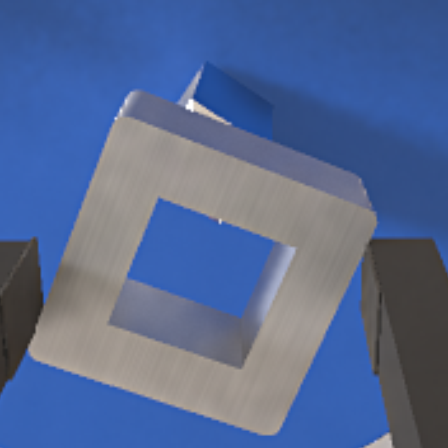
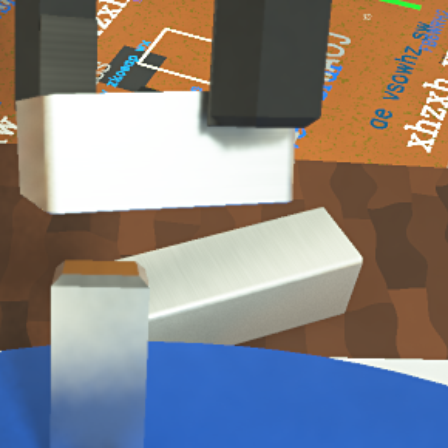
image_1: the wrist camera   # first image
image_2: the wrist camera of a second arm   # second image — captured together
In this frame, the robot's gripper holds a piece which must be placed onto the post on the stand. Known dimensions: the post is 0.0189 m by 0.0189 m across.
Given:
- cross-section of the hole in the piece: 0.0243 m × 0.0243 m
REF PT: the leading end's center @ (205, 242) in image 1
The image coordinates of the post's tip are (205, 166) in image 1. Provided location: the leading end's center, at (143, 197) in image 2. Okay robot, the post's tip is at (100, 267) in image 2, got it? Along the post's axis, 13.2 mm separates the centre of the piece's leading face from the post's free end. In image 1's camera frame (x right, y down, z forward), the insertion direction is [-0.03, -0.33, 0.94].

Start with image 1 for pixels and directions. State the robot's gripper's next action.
Swing the piece's back end 2° left, pivoting on its leading end. Turn it 12° clockwise, as seen from its back end. Shift the piece 3.2 mm left and 10.2 mm closer to the camera. Then push it straight on.
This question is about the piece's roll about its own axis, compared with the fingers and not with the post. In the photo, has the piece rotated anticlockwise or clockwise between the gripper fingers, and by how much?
It has rotated 23° clockwise between the fingers.
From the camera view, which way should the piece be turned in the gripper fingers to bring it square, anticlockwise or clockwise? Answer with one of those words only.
anticlockwise
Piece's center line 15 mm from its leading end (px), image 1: (202, 274)
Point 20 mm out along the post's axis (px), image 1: (196, 201)
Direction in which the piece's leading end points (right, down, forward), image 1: [-0.07, -0.31, 0.95]
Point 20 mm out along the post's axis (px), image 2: (103, 165)
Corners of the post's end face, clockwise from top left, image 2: (65, 260), (136, 261), (139, 275), (62, 274)
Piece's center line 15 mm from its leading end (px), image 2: (143, 121)
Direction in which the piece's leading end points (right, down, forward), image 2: [0.03, 0.96, 0.28]
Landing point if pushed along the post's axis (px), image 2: (141, 262)
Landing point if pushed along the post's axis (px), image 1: (210, 216)
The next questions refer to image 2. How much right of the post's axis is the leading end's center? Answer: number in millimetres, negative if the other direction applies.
8.2
